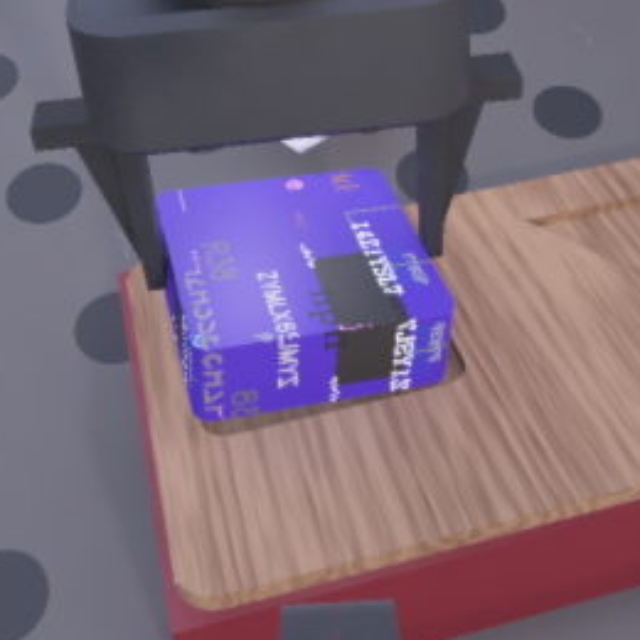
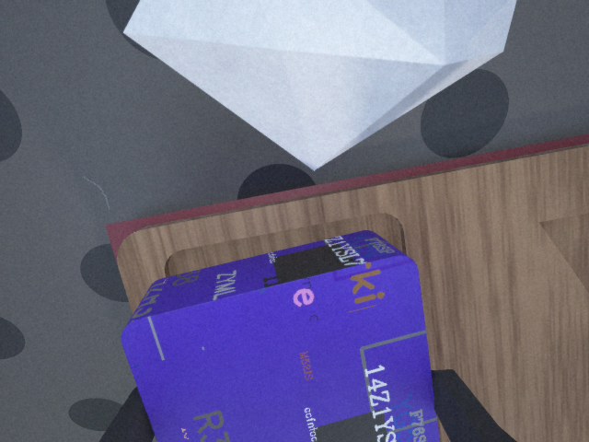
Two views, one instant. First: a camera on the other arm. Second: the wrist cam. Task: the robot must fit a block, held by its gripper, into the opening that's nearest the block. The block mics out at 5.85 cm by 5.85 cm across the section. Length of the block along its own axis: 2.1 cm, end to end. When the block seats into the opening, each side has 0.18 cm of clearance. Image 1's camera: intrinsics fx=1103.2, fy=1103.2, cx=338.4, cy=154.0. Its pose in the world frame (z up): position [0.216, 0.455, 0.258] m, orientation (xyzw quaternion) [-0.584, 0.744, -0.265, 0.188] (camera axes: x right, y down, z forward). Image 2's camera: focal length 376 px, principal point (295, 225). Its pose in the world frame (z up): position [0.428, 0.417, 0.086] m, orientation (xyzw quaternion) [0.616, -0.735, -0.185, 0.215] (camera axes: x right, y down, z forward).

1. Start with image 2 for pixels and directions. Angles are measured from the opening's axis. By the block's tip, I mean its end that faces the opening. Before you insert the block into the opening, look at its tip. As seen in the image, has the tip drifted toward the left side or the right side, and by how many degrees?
The left side, 6 degrees
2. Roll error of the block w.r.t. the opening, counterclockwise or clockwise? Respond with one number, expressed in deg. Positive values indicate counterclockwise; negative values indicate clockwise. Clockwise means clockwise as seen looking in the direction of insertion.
1
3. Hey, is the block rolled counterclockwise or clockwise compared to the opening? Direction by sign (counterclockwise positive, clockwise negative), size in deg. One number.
1
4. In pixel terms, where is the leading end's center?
(288, 357)
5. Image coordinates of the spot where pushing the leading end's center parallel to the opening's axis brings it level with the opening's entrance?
(288, 349)
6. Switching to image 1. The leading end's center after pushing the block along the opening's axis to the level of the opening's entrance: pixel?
(295, 328)
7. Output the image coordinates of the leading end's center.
(294, 316)
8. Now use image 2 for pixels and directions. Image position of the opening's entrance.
(301, 340)
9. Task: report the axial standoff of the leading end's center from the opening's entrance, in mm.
3.9 mm
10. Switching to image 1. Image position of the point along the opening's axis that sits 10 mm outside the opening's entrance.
(306, 289)
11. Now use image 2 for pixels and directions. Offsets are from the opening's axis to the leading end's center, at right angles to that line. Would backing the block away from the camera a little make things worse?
Yes
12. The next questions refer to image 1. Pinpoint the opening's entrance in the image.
(309, 320)
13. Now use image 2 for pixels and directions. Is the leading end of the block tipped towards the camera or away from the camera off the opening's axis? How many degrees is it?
0 degrees
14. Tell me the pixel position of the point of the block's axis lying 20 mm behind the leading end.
(300, 410)
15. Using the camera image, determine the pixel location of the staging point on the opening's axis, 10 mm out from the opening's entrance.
(303, 362)
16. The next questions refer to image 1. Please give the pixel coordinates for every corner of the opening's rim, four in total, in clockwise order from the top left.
(168, 270), (393, 223), (472, 378), (204, 441)
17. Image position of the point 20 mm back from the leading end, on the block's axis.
(297, 251)
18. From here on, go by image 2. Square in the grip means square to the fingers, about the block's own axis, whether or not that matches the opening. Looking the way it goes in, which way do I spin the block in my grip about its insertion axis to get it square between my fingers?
Clockwise
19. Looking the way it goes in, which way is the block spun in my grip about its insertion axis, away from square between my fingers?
Counterclockwise
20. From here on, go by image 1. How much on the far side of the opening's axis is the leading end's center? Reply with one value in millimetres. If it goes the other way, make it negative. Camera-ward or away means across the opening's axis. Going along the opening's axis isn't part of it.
-2.4
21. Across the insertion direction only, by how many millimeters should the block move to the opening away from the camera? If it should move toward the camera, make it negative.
+2.4 mm
